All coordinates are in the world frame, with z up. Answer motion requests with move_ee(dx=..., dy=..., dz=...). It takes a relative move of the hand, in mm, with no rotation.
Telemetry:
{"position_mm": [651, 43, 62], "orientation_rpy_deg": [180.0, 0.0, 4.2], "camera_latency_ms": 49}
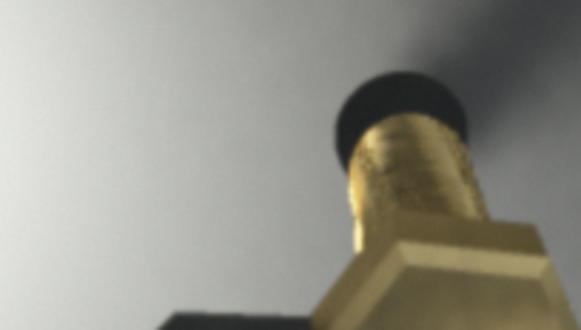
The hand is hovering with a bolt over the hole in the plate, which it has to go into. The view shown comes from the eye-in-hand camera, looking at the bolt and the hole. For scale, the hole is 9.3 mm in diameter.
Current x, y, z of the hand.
[651, 43, 62]
